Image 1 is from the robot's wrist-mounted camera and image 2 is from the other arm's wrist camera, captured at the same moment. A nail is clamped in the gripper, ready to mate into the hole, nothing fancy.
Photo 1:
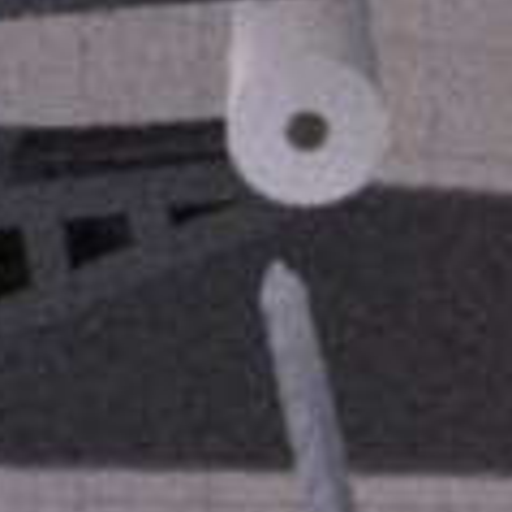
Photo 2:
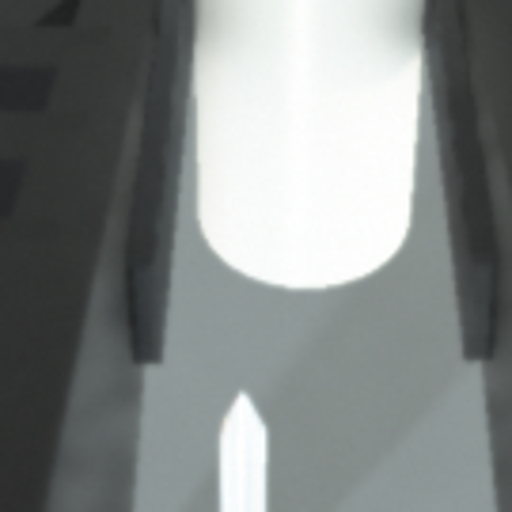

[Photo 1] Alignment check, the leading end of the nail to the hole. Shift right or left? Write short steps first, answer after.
Tip at [276, 263], hole at [307, 131]
Gap along the axis ≈ 11.6 mm
Pushed straight in, it lands at [275, 180]
Its miss has a component of 33.8 px left
Scale that way ≈ 15.9 px/mm
Offset = 33.8 / 15.9 = 2.1 mm
=> right

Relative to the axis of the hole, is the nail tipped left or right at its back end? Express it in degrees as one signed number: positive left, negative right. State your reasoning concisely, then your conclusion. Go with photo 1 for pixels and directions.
Tip at [276, 263]
20 mm back along its center line: [316, 442]
If it were straight, that would be at [279, 445]
The difference has a component of 37.5 px right
At about 20.19 px/mm, that's 37.5 / 20.19 = 1.9 mm
Its back end leans asin(1.9 / 20) = 5° that way, so its tip points left
=> -5

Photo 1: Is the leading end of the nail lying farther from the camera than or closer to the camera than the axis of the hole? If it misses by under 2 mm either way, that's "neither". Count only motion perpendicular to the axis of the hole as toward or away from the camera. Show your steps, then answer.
Photo 1: tip at [276, 263], hole at [307, 131]
Photo 2: tip at [242, 394], hole at [304, 209]
Let g be the gap along the axis, d the offset away from photo 1's camera, and s the offset to the right in photo 1
s ≈ -2.1 mm
In photo 1 it looks 7.5 mm out along the axis: 0.39 g + 0.92 d + 0.02 s = 7.5
In photo 2 it looks 9.9 mm out along the axis: 0.69 g + 0.09 d - 0.72 s = 9.9
Solving: g = 11.7 mm, d = 3.2 mm
=> farther
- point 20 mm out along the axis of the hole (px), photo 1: [314, 277]
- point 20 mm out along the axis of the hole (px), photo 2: [298, 450]
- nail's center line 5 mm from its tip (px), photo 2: [242, 443]
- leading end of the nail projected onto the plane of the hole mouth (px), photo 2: [240, 246]

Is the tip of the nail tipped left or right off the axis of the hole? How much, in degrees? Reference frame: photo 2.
0 degrees
